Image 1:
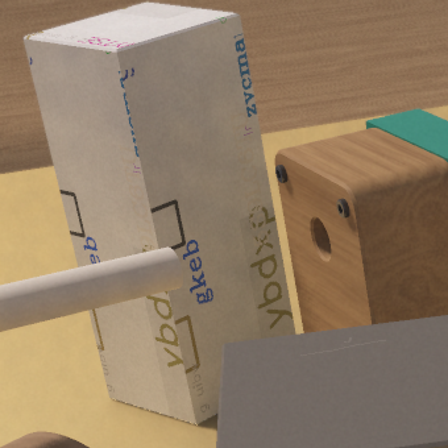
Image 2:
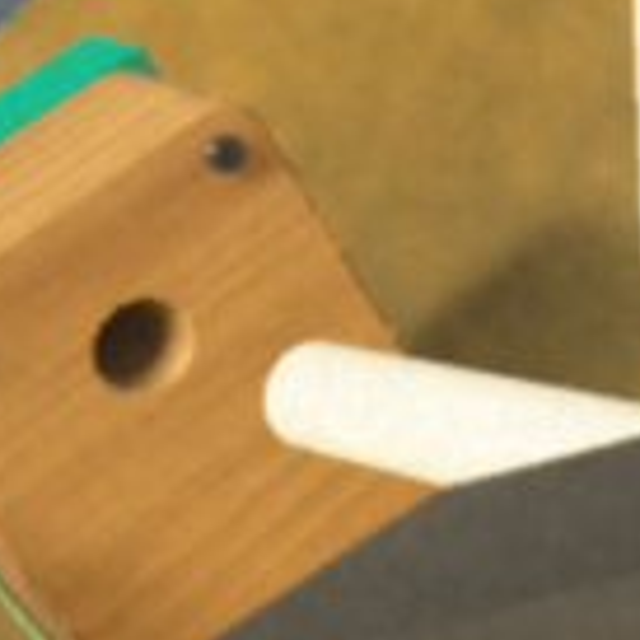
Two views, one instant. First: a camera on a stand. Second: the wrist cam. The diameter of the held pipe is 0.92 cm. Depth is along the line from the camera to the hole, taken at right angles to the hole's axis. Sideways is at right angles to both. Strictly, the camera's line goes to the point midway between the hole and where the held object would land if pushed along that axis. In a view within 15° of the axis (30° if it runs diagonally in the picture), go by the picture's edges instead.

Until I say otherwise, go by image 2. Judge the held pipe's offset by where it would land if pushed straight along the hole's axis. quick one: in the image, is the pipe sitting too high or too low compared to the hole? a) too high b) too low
a

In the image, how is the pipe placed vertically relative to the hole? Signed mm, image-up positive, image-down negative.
+3.4 mm
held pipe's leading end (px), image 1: x=173, y=267
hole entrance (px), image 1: x=320, y=239
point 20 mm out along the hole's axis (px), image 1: x=239, y=260
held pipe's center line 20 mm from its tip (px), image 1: x=85, y=288
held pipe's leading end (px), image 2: x=314, y=393
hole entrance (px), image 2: x=143, y=345
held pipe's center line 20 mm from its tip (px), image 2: x=446, y=424
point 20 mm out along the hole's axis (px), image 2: x=230, y=393
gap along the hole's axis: 35.9 mm
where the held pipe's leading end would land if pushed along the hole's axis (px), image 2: x=145, y=306
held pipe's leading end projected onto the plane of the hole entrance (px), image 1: x=322, y=228
